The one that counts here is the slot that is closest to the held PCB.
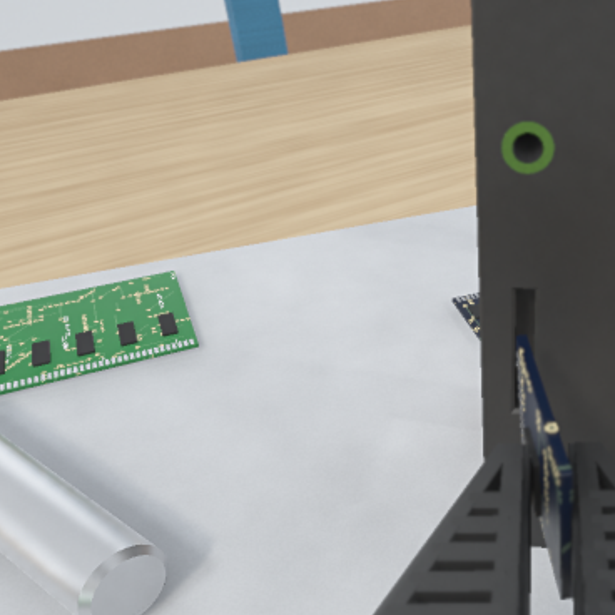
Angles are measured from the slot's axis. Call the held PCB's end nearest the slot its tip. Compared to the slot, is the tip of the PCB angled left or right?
Left.
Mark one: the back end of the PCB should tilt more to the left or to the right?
left
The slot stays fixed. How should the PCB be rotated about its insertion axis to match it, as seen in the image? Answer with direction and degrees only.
clockwise 2.8 degrees
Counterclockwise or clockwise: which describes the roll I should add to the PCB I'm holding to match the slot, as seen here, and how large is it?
Clockwise, 2.8°.
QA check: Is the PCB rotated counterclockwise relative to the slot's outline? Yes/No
Yes
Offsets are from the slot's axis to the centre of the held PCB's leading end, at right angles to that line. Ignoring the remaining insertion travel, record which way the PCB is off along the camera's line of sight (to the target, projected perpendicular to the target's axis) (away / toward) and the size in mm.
Away, 1.7 mm
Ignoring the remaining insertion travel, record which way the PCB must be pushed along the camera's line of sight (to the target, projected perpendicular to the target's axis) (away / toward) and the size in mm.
Toward, 1.7 mm
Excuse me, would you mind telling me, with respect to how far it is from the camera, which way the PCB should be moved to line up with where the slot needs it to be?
Nearer the camera
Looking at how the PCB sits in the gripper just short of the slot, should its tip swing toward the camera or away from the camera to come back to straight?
Its tip should swing 2.6° toward the camera.
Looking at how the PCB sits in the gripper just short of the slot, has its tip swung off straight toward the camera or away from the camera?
Its tip has swung 2.6° away from the camera.
